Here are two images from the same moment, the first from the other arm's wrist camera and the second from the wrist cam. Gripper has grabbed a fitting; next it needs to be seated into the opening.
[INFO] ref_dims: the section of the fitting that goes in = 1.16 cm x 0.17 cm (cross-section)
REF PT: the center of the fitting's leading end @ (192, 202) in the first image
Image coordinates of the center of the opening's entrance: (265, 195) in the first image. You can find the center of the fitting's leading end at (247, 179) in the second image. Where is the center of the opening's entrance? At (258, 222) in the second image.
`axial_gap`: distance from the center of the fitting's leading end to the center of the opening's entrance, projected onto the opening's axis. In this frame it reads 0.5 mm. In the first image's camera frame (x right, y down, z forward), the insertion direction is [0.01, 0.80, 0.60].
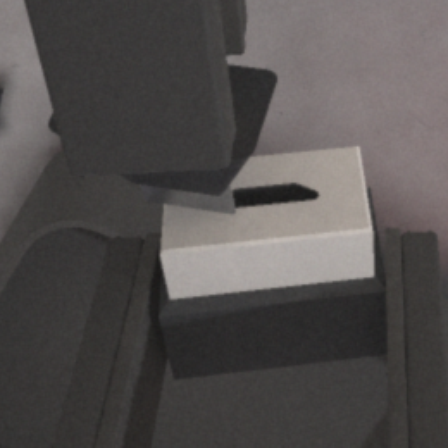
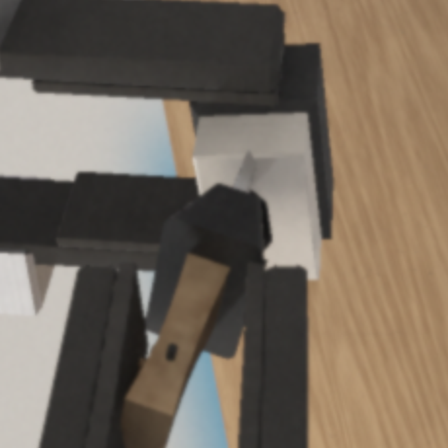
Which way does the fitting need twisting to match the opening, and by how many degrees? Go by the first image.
Counterclockwise, 17°

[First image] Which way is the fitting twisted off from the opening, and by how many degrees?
Clockwise, 17°
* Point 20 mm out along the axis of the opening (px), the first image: (250, 70)
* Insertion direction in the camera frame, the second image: [0.06, -0.60, 0.80]
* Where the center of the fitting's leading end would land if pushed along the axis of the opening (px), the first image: (193, 205)
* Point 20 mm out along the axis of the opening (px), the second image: (246, 337)
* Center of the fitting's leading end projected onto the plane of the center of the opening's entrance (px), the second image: (247, 176)
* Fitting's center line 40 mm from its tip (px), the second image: (144, 431)

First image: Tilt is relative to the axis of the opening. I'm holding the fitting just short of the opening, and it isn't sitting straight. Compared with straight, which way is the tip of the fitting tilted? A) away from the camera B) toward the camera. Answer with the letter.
A

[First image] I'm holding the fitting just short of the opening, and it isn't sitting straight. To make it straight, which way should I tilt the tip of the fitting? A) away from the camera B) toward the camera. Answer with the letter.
B
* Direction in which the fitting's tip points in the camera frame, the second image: [0.25, -0.58, 0.77]
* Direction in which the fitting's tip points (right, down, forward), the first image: [0.00, 0.67, 0.74]

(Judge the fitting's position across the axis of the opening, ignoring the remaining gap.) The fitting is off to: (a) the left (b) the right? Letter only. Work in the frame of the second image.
a

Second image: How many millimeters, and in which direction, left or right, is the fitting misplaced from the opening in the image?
2 mm, left
